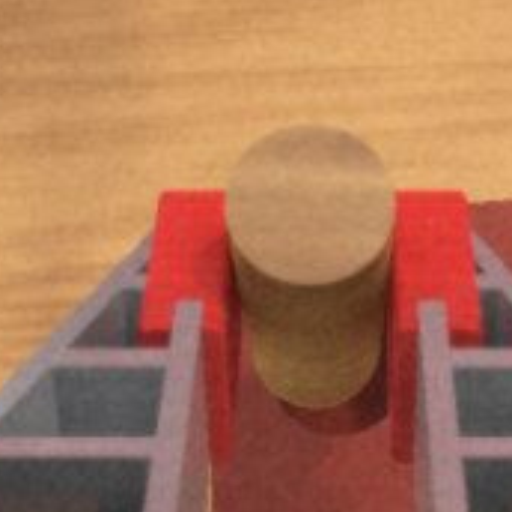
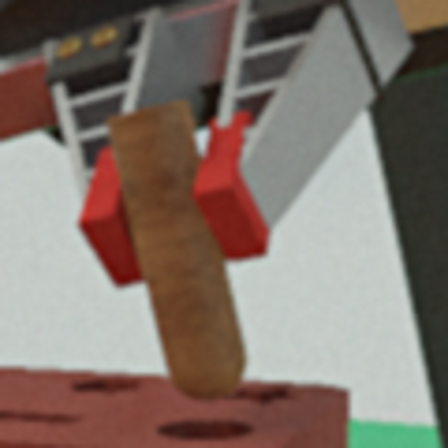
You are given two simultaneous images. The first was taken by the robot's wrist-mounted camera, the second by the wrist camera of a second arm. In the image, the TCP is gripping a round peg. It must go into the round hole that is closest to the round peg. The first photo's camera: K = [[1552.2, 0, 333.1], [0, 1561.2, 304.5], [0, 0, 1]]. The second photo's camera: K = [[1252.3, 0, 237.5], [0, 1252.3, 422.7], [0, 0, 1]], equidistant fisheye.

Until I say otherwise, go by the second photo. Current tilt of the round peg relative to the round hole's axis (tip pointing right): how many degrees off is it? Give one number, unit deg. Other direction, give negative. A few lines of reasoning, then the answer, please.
Tip at (215,399)
50 mm back along its center line: (147,113)
If it were straight, that would be at (213,104)
The difference has a component of 66.9 px left
At about 5.99 px/mm, that's 66.9 / 5.99 = 11.2 mm
Its tail end leans asin(11.2 / 50) = 13° that way, so its tip points right
Answer: 13
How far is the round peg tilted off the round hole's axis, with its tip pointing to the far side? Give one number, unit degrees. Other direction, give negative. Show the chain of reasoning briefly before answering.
If it were straight, the round peg would be seen about 79° from end-on
It's seen about 81° from end-on
Its tail end leans 81 - 79 = 2° to the far side, so its tip points to the near side
Answer: -2
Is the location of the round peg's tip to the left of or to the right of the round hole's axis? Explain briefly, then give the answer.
Tip at (215,399), round hole at (205,429)
Gap along the axis ≈ 5.3 mm
Pushed straight in, it lands at (215,429)
Its miss has a component of 10.2 px right
Scale that way ≈ 5.82 px/mm
Offset = 10.2 / 5.82 = 1.8 mm
Answer: Right
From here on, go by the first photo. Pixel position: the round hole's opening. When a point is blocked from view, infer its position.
(340,363)
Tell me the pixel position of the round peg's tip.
(316,359)
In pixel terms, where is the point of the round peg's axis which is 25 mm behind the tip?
(313,294)
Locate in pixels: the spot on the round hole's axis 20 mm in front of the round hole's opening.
(298,322)
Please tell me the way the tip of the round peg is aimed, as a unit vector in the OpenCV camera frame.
[0.00, 0.29, 0.96]
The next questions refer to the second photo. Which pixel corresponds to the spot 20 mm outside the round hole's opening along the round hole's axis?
(204,314)
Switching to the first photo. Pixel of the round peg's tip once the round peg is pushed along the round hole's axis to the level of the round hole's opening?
(326,369)
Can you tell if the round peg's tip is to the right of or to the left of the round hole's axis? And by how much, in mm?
1.6 mm left
